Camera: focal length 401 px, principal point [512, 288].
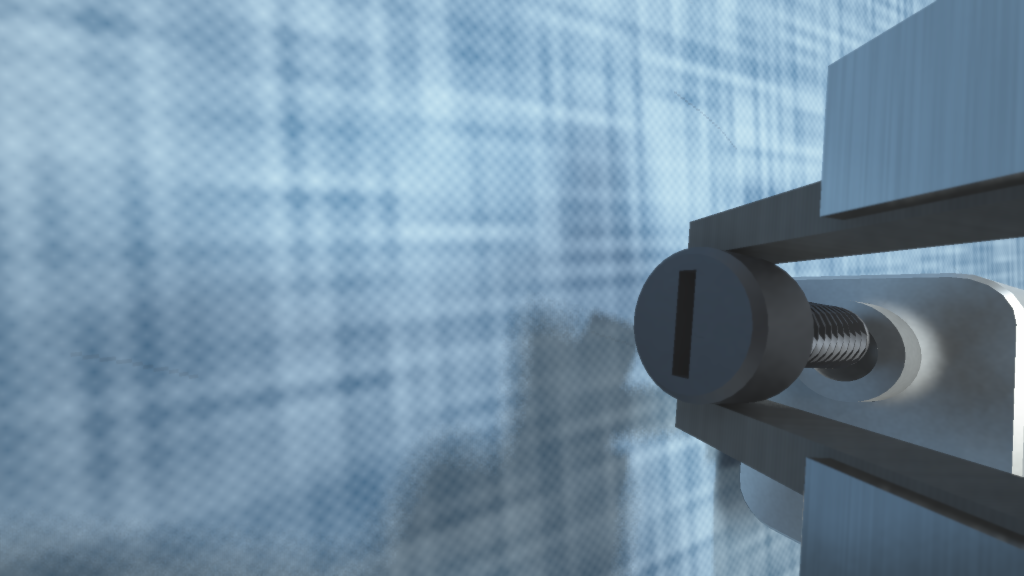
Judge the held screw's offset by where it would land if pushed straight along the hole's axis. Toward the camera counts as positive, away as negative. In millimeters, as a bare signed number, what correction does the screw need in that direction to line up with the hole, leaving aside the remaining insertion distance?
-1.8
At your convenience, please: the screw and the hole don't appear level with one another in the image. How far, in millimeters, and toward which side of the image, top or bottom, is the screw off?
Toward the top, 2.4 mm
